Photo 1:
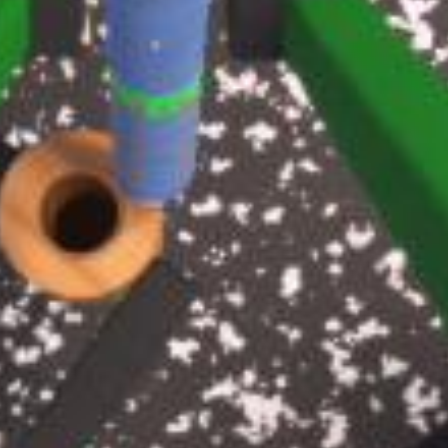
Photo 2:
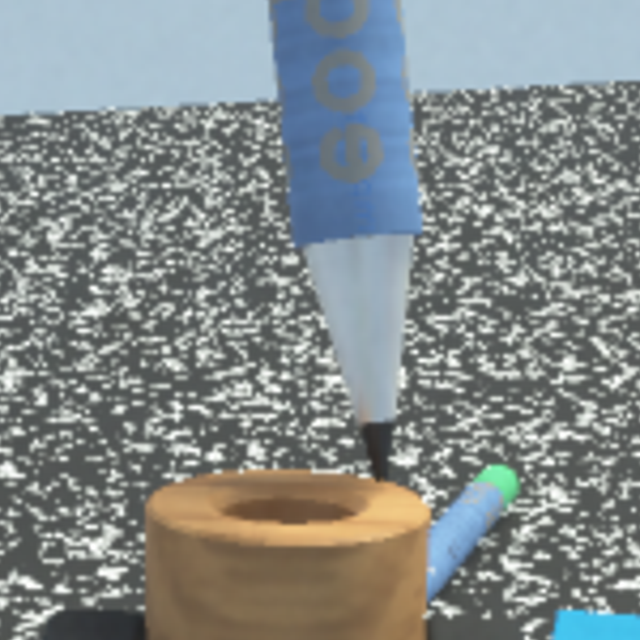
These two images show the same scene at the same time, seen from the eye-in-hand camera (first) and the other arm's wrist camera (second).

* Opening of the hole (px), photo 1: (78,212)
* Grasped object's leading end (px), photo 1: (153,208)
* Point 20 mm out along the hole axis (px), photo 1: (71,202)
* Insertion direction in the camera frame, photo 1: [0.02, 0.22, 0.98]
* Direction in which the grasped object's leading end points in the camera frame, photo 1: [0.01, 0.44, 0.90]
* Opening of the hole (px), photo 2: (288,502)
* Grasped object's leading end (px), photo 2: (381,480)
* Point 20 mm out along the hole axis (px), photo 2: (293,250)
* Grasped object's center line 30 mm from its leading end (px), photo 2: (345,113)
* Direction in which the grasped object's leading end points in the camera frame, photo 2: [0.11, 0.98, 0.16]
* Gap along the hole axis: 0.3 mm
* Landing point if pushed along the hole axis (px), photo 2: (381,483)
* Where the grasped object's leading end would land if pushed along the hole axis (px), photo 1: (153,208)
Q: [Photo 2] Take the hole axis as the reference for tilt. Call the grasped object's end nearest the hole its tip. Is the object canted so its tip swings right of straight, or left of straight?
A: Right
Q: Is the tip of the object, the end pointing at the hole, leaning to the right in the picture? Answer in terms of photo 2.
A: Yes
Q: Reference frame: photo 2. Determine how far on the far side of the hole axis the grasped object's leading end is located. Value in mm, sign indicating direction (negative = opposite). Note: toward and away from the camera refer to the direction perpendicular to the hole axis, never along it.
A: 6.9
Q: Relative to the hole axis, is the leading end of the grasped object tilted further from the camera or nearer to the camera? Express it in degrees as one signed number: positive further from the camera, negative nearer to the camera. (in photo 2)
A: -11
